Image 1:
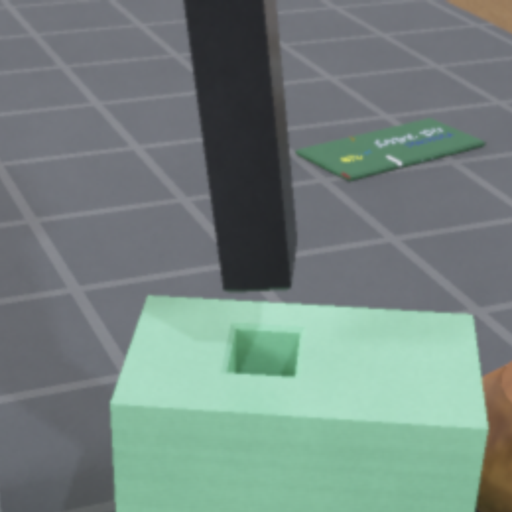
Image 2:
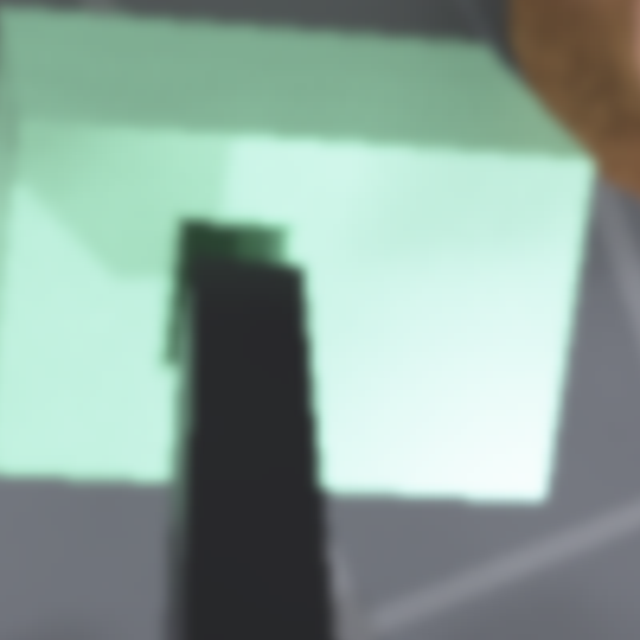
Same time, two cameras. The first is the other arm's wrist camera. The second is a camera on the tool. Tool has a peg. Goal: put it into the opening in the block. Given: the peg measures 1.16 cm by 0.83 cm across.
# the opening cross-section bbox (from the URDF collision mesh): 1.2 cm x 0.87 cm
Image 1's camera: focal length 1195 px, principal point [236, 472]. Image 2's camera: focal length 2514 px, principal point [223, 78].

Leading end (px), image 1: [261, 269]
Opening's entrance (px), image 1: [264, 349]
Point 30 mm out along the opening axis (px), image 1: [272, 119]
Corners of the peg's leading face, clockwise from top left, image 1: [238, 250], [292, 248], [286, 290], [230, 292]
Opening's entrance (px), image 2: [227, 296]
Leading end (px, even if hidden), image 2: [238, 327]
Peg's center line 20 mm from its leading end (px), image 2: [241, 454]
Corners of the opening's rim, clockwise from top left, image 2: [180, 219], [291, 226], [274, 372], [164, 366]
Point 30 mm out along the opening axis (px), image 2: [288, 452]
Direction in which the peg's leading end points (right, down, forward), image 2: [0.00, -0.32, 0.95]
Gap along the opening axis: 10.5 mm
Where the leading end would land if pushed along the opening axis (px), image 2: [220, 279]
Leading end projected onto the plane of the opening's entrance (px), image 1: [259, 343]
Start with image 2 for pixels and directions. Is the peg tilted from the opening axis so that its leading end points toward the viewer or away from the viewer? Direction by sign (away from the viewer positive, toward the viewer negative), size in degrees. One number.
-1
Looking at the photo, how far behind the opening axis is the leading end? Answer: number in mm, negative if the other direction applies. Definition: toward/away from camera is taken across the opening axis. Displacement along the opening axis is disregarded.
-1.6
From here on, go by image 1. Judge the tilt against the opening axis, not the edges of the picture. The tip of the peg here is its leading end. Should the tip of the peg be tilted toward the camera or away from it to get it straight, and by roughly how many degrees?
Toward the camera, 4°
